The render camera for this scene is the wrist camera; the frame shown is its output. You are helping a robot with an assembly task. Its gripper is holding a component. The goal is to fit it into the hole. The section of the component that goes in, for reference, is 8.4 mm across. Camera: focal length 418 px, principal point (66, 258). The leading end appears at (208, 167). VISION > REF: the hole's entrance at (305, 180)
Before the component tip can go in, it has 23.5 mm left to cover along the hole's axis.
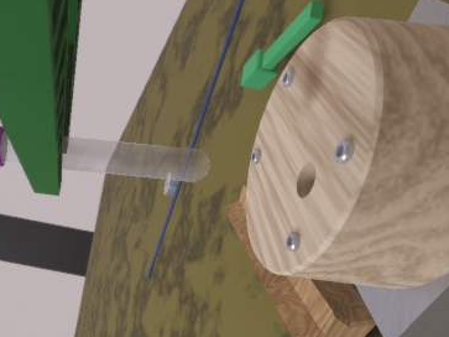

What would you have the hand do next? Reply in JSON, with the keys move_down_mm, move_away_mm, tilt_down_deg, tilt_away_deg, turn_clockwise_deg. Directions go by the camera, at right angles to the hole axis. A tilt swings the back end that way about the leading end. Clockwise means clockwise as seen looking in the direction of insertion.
{"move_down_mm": 0.5, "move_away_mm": -3.7, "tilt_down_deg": -1, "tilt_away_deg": 0, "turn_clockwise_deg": 0}

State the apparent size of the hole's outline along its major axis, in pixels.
37 px

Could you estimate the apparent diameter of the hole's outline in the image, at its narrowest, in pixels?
17 px

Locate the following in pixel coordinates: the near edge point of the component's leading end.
(210, 167)

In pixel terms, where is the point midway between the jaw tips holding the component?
(52, 165)

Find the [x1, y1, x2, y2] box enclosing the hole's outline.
[296, 162, 315, 197]

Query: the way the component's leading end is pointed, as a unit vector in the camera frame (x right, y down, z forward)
[0.99, 0.11, -0.04]

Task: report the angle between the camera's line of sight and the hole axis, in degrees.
65°

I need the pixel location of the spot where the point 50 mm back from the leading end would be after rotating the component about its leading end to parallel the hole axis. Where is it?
(22, 146)
